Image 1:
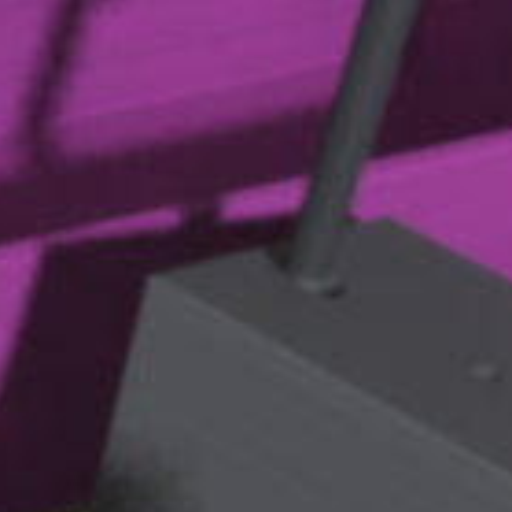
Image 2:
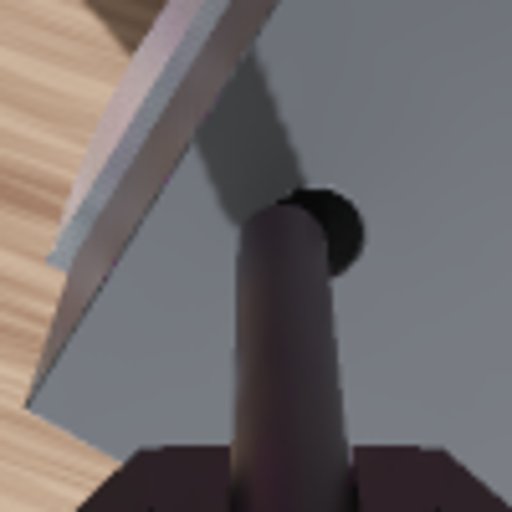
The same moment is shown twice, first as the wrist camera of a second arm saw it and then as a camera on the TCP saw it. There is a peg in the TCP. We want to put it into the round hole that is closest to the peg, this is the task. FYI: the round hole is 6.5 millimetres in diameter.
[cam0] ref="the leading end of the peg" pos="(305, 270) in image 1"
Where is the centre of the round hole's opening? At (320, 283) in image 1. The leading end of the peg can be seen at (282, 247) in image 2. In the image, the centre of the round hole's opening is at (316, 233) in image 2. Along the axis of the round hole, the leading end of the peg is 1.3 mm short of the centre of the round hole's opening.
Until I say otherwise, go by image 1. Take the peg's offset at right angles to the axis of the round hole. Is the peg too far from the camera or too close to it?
Too close to the camera, by 0.7 mm.
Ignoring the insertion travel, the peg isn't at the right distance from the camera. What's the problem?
It's too close to the camera.
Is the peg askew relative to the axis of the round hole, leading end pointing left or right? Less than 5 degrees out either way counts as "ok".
ok
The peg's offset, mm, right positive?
-2.3 mm
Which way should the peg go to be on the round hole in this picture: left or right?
right
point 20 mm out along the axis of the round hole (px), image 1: (364, 135)
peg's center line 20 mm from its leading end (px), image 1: (352, 122)
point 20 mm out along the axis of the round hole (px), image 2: (318, 331)
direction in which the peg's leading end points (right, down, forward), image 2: [0.00, -0.29, 0.96]
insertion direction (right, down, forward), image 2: [0.02, -0.28, 0.96]
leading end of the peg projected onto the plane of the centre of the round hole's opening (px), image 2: (282, 241)
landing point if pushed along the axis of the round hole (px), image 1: (302, 279)
